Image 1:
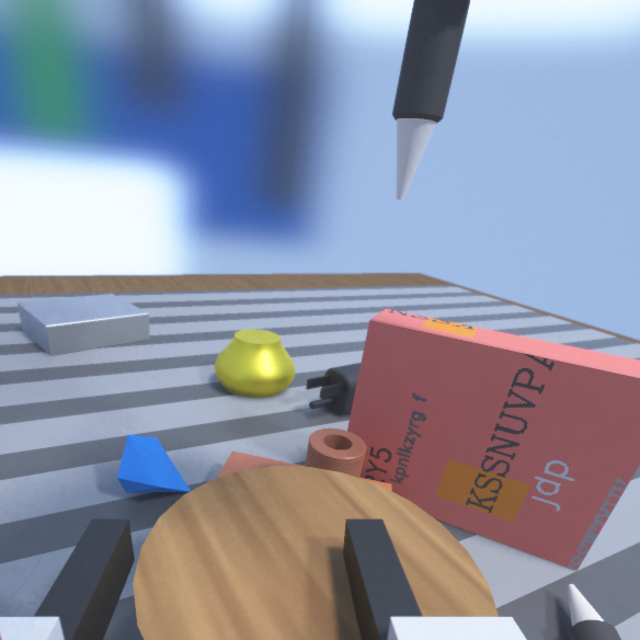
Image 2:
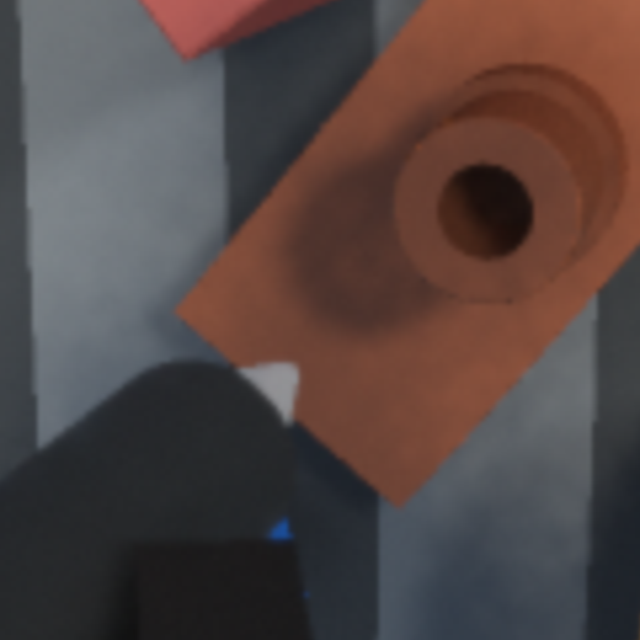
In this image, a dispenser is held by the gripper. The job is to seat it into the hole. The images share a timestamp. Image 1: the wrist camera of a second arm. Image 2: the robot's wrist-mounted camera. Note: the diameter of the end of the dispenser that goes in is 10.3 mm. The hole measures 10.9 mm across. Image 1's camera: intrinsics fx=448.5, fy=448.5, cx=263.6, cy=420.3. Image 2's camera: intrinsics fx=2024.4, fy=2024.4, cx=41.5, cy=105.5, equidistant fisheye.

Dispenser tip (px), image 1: (399, 199)
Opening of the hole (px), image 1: (337, 442)
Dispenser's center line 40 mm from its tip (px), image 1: (437, 19)
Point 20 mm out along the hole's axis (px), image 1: (347, 393)
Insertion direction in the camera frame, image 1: [-0.09, 0.87, 0.48]
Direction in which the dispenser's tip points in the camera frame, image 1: [-0.09, 0.87, 0.48]
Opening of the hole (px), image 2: (485, 212)
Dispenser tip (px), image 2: (285, 375)
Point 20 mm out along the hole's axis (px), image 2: (449, 252)
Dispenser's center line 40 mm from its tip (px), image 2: (79, 571)
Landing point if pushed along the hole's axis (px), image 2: (489, 166)
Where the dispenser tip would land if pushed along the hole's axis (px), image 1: (349, 440)
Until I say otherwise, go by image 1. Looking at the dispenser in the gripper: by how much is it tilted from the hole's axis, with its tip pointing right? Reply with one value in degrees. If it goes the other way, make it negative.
0
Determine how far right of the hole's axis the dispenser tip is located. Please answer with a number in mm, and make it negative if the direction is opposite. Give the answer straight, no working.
4.2
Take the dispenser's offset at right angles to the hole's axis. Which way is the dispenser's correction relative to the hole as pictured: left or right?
Left
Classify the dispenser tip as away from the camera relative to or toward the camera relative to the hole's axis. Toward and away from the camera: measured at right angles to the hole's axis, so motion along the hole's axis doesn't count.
Away
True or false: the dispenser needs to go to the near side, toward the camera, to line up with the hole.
True
